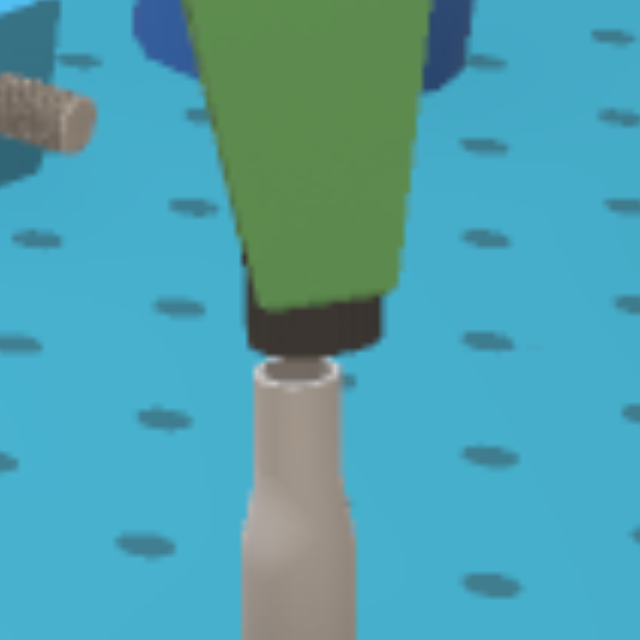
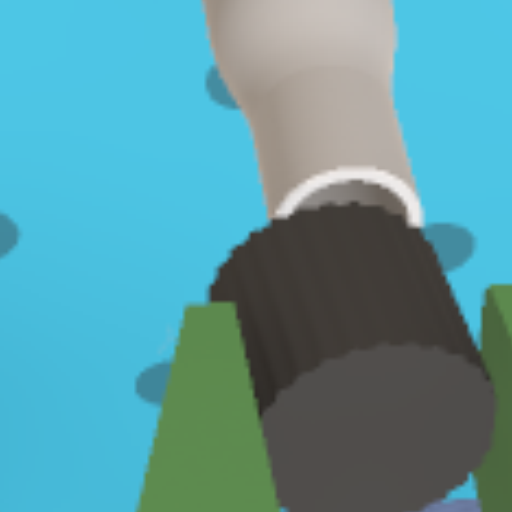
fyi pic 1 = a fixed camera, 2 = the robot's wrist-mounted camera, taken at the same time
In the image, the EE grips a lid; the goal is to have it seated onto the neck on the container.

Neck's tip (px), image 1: [297, 369]
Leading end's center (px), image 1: [315, 338]
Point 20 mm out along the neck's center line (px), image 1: [295, 216]
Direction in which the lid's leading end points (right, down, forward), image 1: [0.11, 0.89, 0.44]
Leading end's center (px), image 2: [321, 295]
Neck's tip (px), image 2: [347, 227]
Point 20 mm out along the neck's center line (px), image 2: [392, 424]
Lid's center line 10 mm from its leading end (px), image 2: [356, 390]
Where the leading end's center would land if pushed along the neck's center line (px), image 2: [312, 251]
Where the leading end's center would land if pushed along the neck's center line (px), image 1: [315, 375]

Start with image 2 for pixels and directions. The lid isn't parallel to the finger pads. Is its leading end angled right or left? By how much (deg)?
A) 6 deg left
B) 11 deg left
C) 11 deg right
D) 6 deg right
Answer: A

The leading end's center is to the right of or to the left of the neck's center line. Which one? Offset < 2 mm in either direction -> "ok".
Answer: Left

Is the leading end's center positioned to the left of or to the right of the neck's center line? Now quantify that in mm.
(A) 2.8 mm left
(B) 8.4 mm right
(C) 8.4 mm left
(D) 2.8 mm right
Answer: A

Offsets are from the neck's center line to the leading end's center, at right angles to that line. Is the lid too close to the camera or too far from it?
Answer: Too far

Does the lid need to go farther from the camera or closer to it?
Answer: Closer to the camera, by 1.5 mm.

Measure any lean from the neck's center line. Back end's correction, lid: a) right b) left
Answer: b

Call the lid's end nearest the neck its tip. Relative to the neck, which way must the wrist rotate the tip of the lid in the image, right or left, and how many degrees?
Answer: Right, 6 degrees
